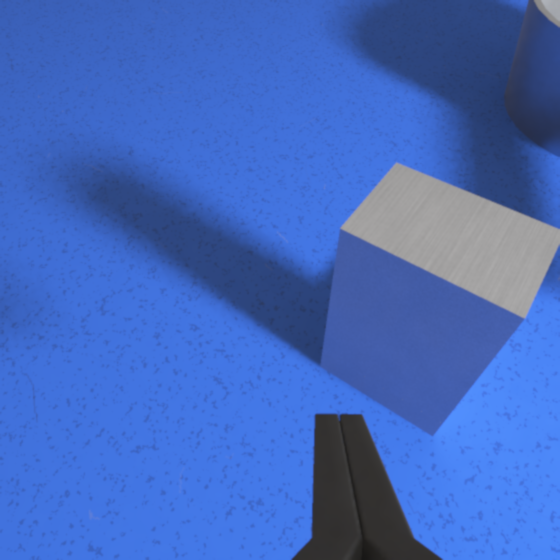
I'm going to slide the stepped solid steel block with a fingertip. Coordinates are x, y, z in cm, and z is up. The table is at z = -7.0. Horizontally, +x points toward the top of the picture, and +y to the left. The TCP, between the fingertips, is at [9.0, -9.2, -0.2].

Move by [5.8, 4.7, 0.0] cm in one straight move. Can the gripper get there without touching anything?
Yes.

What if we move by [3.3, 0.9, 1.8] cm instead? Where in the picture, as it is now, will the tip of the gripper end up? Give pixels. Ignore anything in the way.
[288, 244]

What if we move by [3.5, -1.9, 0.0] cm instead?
[407, 287]

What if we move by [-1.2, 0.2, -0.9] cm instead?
[326, 519]

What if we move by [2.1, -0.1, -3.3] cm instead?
[324, 400]

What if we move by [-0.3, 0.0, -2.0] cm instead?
[331, 484]

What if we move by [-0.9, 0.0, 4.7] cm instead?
[395, 377]
